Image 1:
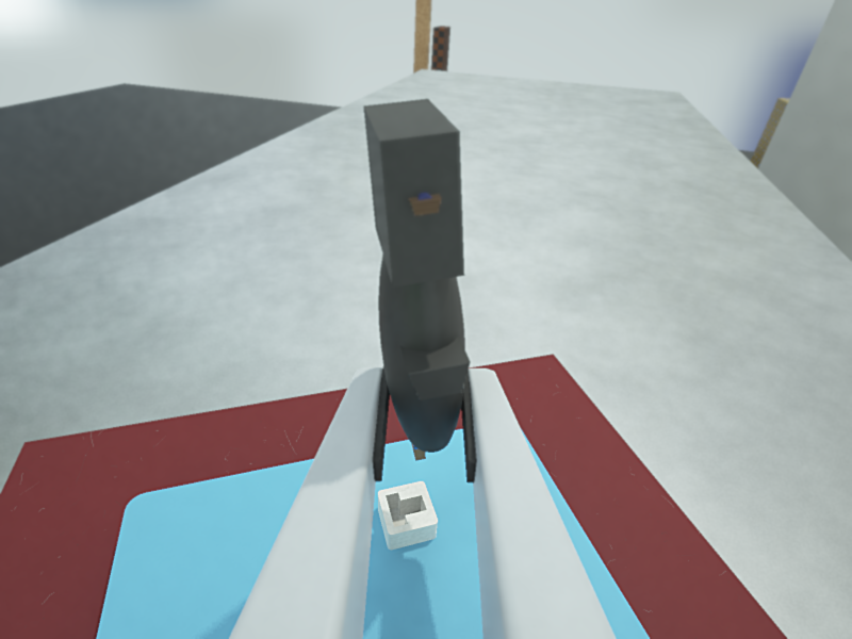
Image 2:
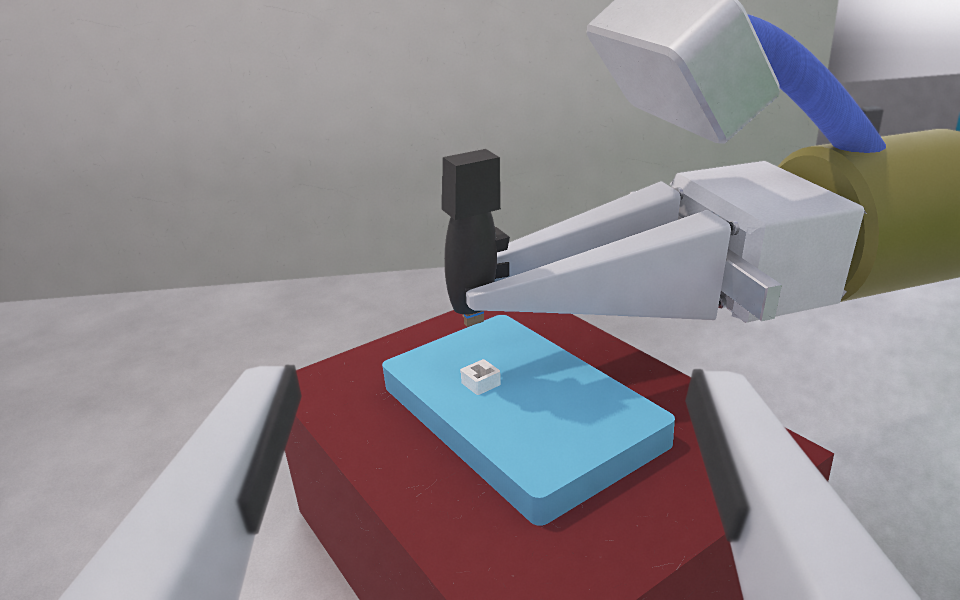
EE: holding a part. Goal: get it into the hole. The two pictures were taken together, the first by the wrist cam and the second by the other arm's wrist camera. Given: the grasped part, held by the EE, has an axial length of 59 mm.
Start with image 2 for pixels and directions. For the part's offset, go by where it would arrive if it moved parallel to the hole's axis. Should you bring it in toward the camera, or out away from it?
In toward the camera
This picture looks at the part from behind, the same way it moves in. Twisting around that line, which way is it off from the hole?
Clockwise.
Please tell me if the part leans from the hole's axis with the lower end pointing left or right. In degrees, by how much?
4° left
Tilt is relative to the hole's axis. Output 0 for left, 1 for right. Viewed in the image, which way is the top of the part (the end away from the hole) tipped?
1
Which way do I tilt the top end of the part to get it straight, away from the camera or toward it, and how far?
Away from the camera, 5 degrees
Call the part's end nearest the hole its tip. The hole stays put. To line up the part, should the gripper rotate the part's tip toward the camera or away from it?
Rotate the tip 5° toward the camera.
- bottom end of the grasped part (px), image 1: (429, 443)
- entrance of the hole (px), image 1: (407, 506)
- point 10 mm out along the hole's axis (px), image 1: (408, 476)
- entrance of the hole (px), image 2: (480, 370)
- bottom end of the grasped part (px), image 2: (470, 320)
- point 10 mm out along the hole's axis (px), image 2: (478, 346)
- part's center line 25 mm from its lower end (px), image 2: (470, 256)
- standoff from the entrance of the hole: 18.8 mm
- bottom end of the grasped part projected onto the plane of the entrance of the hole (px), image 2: (474, 365)
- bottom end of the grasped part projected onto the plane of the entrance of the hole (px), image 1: (424, 502)
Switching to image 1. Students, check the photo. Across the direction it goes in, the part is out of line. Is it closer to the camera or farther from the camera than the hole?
Farther
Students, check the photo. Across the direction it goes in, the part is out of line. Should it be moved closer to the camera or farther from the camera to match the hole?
Closer
